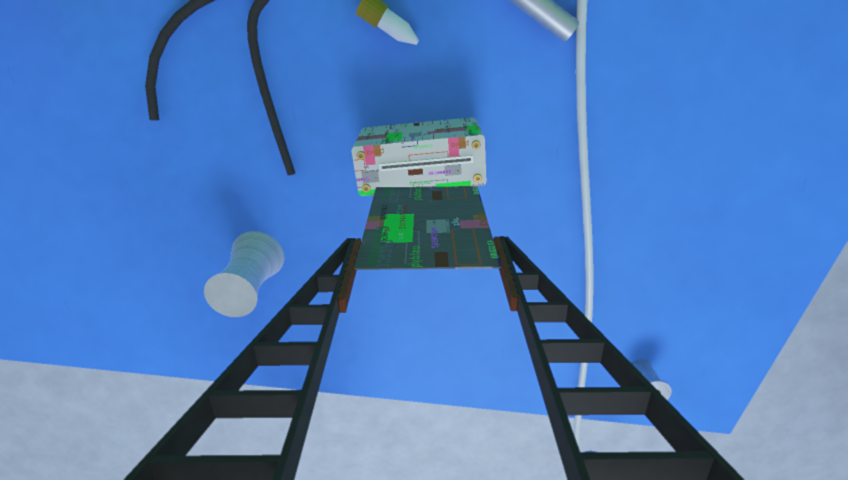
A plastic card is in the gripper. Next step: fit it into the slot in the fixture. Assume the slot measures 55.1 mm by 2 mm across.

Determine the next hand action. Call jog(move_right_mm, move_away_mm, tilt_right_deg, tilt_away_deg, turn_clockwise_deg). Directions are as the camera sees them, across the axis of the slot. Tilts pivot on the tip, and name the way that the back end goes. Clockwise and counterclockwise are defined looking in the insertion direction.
jog(-0.1, 0.1, 0, 0, -5)
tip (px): (426, 187)
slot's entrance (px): (426, 163)
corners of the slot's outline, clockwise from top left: (381, 166), (470, 157), (470, 161), (382, 169)
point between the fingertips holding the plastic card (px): (427, 243)
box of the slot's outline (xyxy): [381, 157, 470, 169]
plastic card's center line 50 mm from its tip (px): (427, 227)
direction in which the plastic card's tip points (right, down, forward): [0.00, -0.45, 0.89]
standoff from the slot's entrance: 42 mm
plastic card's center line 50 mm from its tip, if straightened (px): (427, 227)
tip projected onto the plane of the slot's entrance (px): (426, 163)
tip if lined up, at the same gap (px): (426, 187)
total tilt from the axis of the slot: 0°
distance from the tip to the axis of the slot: 0 mm
